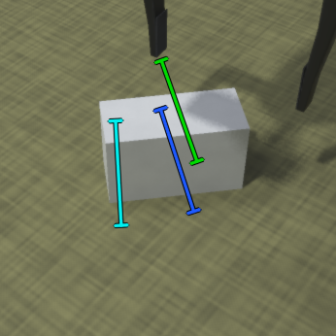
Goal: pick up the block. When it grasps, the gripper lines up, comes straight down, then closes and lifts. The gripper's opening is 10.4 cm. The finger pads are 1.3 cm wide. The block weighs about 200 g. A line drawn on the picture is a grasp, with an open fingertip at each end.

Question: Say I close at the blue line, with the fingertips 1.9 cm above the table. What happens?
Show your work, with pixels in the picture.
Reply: Open fingertips: [160, 109] and [193, 211]
Way in: clear.
The fingers overlap it by 3.8 cm from their tips.
Width at the pads: 4.2 cm
Once gripped, the pads press on it head-on.
Weight: about 200 g
Center of mass: [171, 145], 0.3 cm horizontally from the middle of where it's gripped
The pads can hold that.
Answer: It's held firmly, and lifts cleanly.
